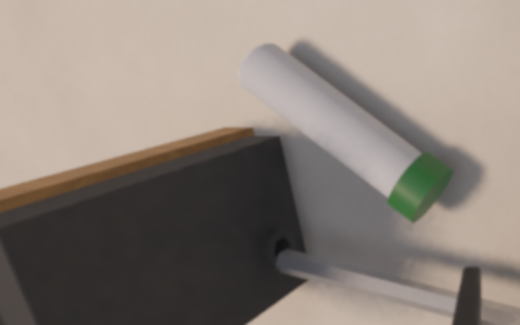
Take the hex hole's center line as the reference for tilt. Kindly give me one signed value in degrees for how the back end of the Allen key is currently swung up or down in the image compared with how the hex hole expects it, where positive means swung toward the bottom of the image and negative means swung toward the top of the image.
+8°
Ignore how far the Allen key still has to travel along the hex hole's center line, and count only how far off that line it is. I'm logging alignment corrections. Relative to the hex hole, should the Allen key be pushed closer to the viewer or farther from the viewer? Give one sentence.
It should be pushed farther from the viewer.
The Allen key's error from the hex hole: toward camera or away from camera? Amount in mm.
Toward camera, 5 mm.
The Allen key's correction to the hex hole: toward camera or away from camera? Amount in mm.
Away from camera, 5 mm.
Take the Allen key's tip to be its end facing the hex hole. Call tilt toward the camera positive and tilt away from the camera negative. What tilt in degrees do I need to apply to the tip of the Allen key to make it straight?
-4°
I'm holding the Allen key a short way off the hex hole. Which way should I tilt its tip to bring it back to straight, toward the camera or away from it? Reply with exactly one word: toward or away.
away
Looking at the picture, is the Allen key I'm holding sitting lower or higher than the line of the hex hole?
lower
